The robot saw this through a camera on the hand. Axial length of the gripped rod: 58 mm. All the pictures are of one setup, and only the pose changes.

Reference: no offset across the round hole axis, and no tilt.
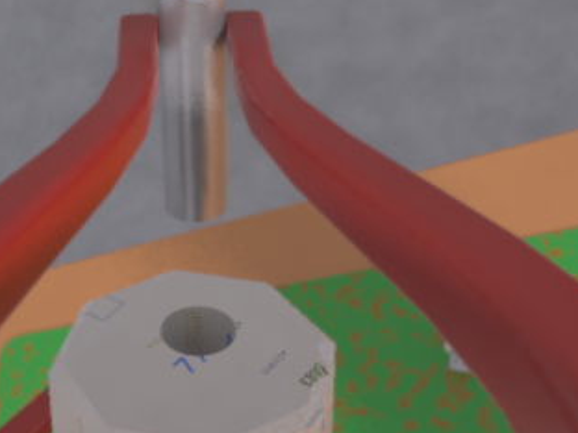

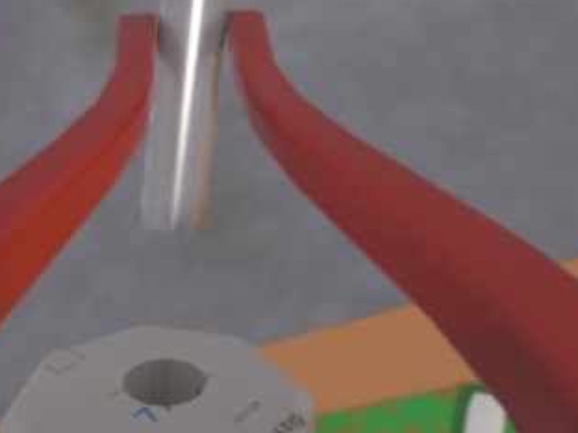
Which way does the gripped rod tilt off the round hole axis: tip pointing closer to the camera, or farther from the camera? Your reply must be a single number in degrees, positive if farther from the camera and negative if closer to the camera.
-9

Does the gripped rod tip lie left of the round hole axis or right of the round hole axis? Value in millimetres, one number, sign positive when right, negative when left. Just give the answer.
2
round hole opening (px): [164, 381]
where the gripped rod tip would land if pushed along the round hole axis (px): [175, 371]

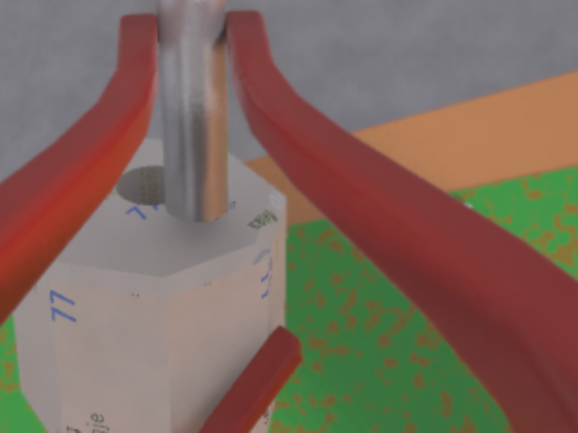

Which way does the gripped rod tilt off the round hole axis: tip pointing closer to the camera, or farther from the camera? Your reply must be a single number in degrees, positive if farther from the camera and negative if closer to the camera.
0

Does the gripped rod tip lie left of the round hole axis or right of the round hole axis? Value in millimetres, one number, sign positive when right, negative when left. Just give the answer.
7
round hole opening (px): [152, 184]
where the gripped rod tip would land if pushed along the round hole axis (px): [197, 225]

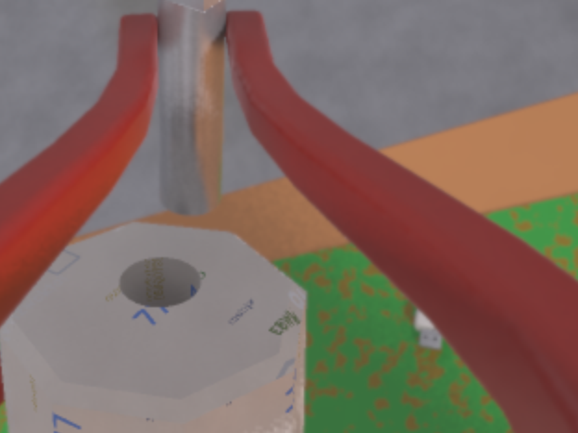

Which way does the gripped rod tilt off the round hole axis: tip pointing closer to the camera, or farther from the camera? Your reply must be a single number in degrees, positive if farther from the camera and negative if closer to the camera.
5

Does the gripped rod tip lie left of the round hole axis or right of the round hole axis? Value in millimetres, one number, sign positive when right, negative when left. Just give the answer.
5
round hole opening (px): [160, 281]
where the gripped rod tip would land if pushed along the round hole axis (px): [191, 242]

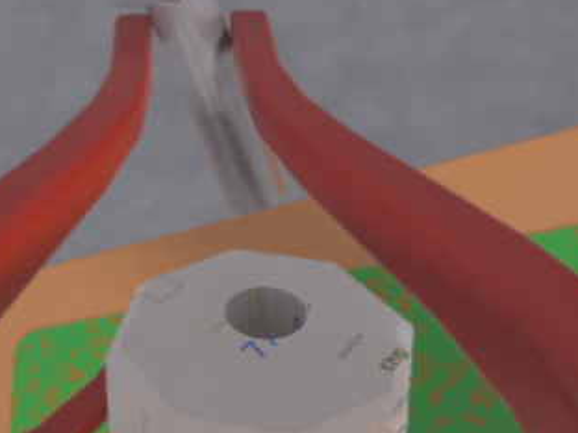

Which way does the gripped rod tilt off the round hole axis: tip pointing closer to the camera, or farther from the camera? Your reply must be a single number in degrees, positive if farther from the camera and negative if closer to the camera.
2

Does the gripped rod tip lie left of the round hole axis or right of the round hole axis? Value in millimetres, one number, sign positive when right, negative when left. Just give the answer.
-2
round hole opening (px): [265, 312]
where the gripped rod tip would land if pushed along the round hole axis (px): [255, 275]

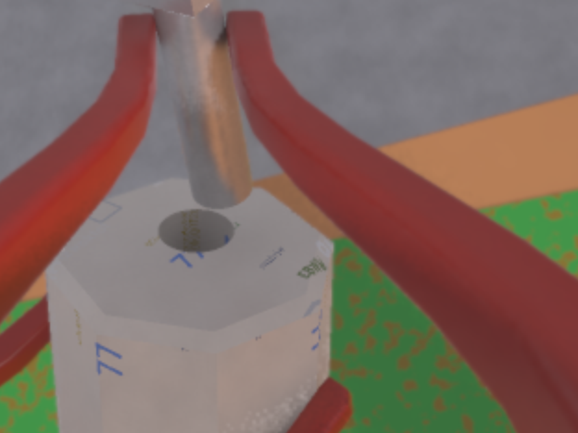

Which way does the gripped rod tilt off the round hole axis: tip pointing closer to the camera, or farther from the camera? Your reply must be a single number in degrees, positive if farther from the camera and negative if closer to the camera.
9

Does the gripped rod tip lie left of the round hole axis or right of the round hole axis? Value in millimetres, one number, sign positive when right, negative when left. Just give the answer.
4
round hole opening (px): [196, 230]
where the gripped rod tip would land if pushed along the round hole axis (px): [222, 235]

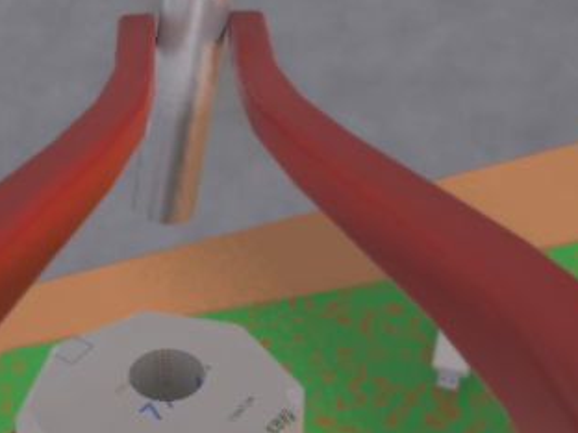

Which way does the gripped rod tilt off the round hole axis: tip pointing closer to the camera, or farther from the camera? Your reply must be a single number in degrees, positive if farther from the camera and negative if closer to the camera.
-3

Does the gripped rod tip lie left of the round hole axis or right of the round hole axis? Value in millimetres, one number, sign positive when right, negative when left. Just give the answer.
0
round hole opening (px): [166, 374]
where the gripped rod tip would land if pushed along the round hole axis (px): [168, 367]
